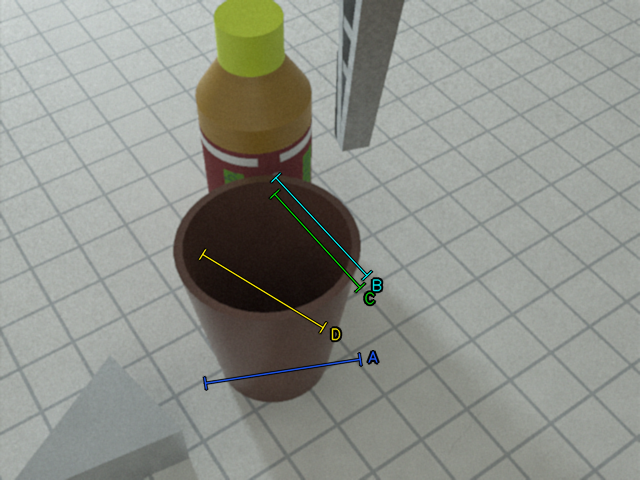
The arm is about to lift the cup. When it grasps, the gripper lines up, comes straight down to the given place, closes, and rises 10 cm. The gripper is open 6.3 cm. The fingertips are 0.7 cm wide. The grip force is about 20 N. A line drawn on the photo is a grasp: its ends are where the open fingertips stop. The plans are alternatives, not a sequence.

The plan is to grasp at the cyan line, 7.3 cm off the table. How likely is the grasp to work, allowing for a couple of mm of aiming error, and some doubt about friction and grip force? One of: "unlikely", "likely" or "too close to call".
unlikely

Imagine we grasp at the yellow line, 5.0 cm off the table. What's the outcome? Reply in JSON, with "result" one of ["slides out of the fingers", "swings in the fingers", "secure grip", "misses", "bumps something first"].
{"result": "bumps something first"}
